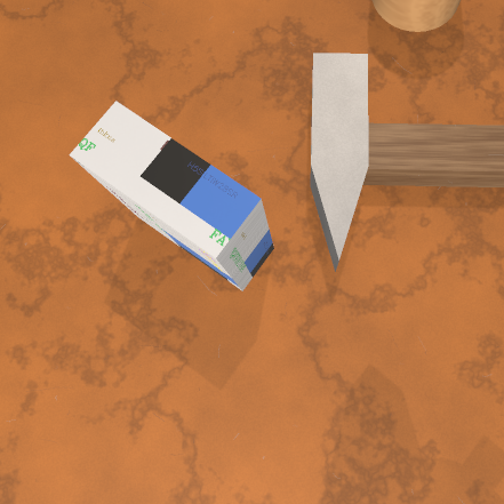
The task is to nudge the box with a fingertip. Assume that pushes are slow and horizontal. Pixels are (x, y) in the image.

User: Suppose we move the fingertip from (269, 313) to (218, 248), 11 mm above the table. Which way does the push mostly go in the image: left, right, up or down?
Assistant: up

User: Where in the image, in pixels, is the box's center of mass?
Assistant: (188, 209)

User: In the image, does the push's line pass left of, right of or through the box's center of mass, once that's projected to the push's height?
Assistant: Through it

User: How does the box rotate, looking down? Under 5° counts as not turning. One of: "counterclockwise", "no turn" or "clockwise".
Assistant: no turn
